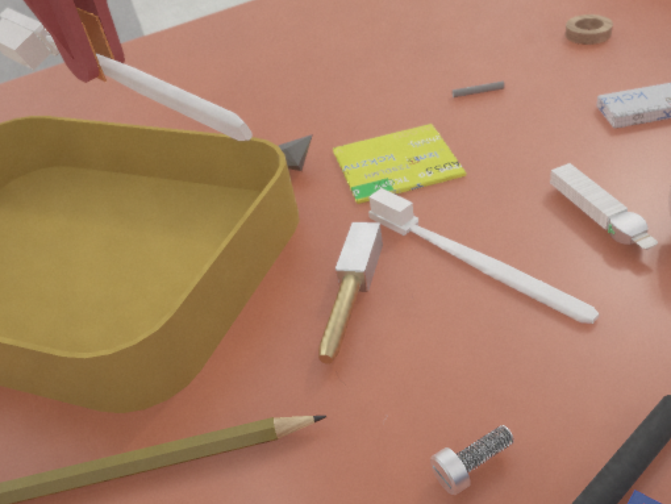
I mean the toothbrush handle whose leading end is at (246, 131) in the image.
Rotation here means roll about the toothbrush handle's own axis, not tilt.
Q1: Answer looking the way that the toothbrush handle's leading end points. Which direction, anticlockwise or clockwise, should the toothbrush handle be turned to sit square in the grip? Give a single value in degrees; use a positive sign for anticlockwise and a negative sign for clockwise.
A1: 19
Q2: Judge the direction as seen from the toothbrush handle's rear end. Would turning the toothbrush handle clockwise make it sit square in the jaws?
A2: no
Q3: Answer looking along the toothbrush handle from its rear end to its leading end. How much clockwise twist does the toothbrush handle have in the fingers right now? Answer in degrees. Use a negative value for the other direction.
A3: 19
